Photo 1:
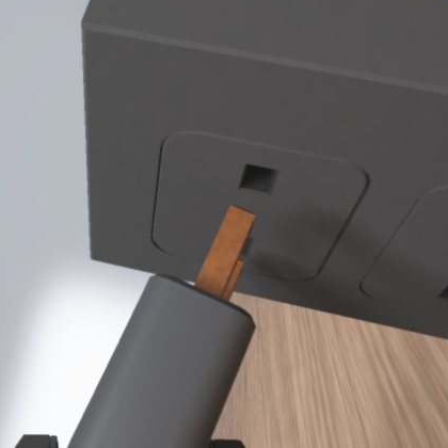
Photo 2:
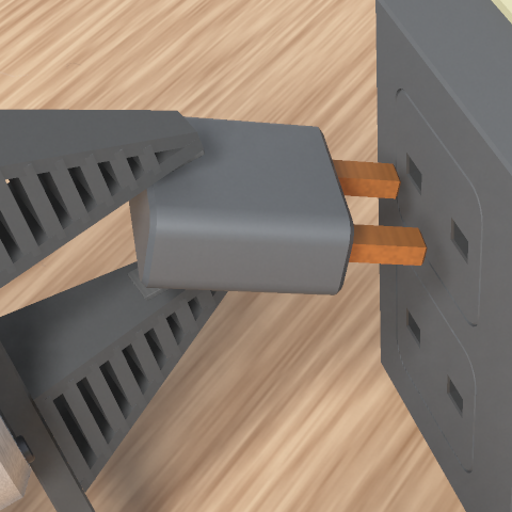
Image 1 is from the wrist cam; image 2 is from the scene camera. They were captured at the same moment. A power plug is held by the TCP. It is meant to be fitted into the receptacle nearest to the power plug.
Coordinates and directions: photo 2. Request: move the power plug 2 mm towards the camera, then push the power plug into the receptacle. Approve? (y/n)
No. That move goes the wrong way. Tilt the power plug's back end 17° down in the image, pivoting on its tip. Twist it 2° clockwise, as seen from its back end. Move the power plug 2 mm away from the camera. Then push it straight in.
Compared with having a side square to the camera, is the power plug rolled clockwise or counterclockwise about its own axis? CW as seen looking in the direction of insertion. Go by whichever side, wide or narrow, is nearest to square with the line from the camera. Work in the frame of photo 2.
Clockwise
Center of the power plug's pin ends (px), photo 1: (237, 240)
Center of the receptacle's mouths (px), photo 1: (246, 215)
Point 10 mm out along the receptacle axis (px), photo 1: (239, 265)
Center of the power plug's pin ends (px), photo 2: (409, 213)
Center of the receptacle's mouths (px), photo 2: (436, 206)
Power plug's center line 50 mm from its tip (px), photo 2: (141, 197)
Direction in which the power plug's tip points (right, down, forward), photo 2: [0.95, 0.05, 0.31]
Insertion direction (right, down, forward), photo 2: [0.92, -0.24, 0.30]
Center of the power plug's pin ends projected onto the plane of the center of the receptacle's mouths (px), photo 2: (438, 205)
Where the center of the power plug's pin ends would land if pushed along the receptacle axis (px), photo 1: (242, 210)
